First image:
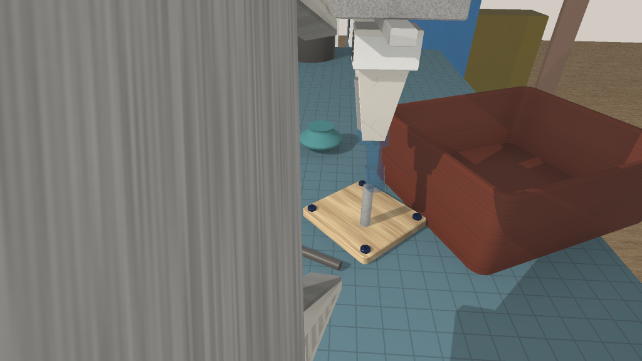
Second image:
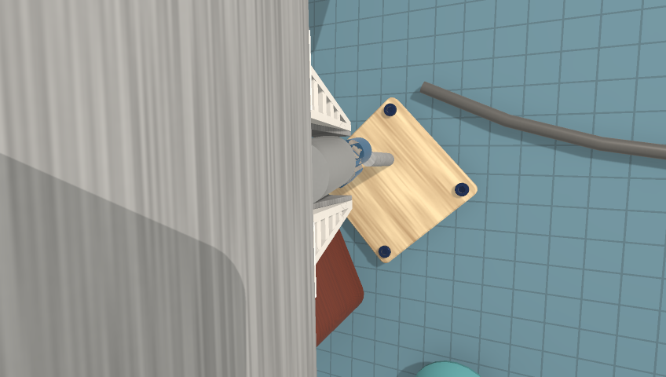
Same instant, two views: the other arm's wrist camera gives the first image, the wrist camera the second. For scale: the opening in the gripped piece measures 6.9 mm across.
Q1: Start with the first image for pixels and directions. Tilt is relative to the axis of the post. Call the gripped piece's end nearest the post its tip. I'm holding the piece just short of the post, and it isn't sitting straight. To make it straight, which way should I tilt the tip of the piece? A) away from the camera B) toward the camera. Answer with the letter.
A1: A
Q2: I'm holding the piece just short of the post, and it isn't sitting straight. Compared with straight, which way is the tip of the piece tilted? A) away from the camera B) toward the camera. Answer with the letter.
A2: B
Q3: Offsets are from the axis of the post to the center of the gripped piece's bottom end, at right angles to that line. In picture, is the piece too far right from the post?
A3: Yes
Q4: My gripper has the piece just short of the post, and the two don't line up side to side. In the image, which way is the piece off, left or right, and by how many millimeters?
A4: Right, 4.3 mm
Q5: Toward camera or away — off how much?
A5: 3.1 mm toward the camera.
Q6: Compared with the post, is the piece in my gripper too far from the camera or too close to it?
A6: It's too close to the camera.
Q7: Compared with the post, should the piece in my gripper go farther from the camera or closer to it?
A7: It should go farther from the camera.
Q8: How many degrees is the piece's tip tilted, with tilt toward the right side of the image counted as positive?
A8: 8°
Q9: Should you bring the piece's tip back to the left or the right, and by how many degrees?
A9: The left, 8°
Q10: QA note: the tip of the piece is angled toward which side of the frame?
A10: Right
